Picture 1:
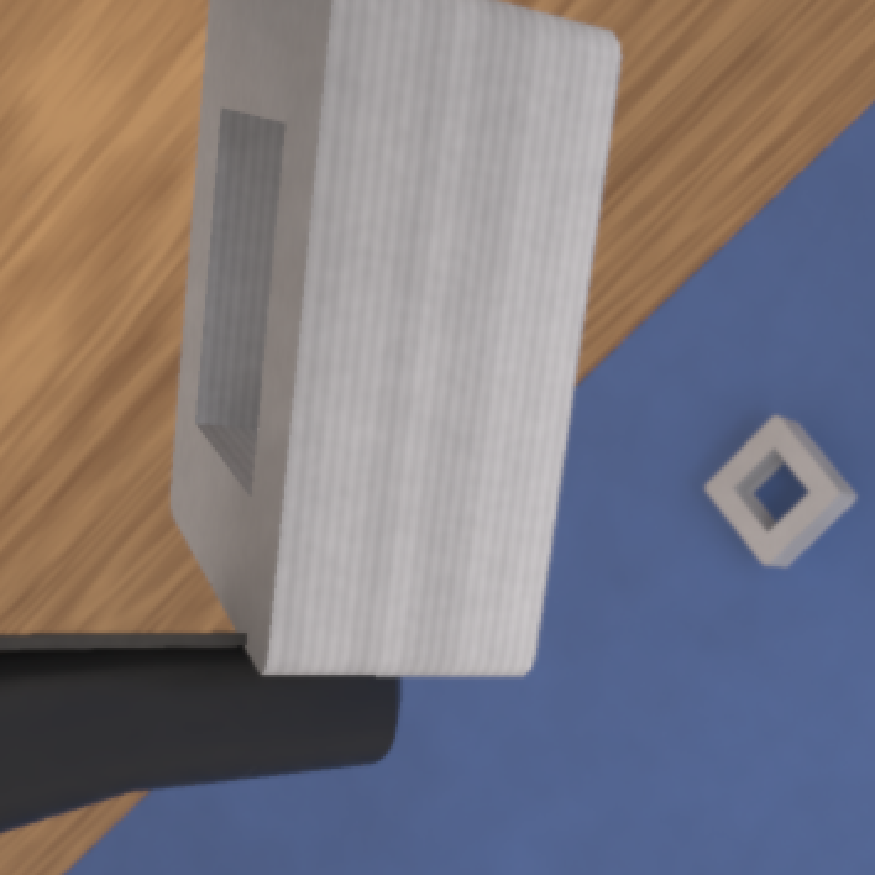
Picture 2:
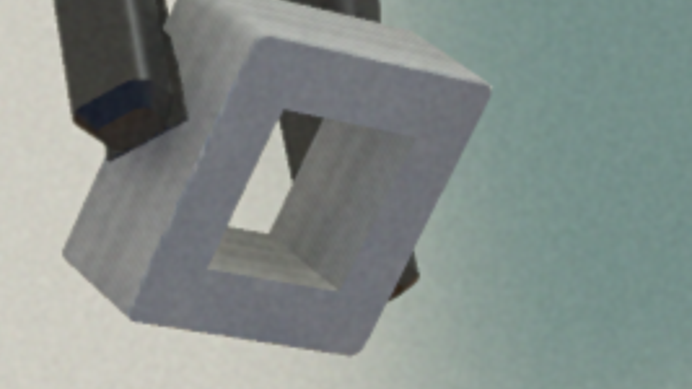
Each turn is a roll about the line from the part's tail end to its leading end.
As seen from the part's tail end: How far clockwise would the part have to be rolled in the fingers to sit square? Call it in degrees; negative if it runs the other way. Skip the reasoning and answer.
-18

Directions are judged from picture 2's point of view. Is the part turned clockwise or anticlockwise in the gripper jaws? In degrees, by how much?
anticlockwise, 18°

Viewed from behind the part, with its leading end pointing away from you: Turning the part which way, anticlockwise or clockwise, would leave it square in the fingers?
anticlockwise
